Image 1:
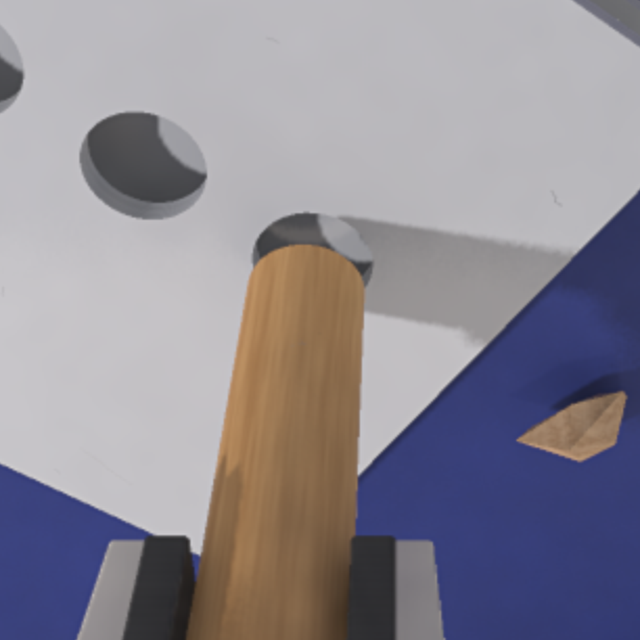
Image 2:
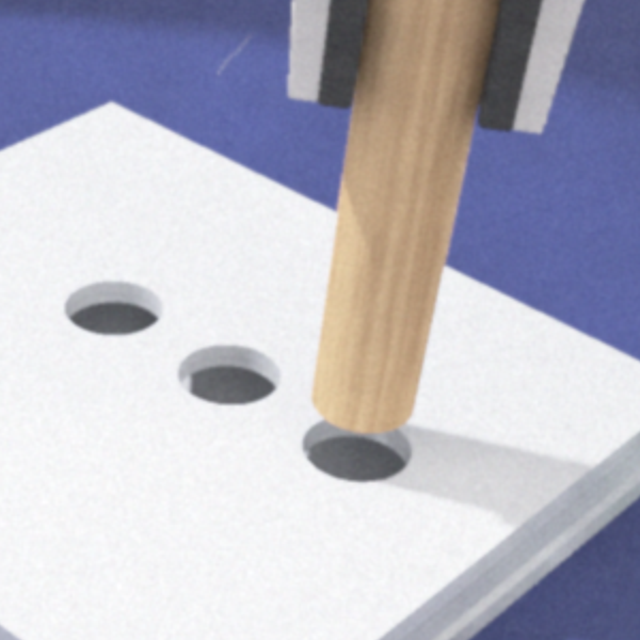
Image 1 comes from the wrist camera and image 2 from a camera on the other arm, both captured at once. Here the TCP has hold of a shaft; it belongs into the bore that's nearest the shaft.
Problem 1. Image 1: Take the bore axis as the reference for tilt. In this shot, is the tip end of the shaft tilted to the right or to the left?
It's tilted to the left.

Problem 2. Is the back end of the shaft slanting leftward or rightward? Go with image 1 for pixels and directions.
It slants rightward.

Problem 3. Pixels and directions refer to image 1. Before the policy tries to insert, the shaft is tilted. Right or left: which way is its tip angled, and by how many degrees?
Left, 2.2 degrees

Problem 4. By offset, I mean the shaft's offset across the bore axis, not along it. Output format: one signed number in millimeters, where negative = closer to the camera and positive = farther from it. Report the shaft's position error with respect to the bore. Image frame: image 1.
-1
